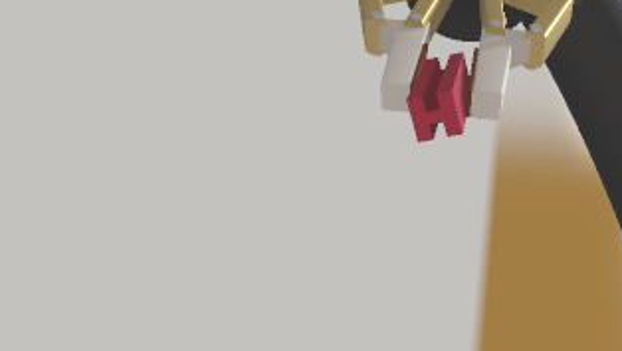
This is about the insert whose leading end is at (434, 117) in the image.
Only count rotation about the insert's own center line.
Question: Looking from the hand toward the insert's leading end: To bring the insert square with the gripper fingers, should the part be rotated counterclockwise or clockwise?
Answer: counterclockwise
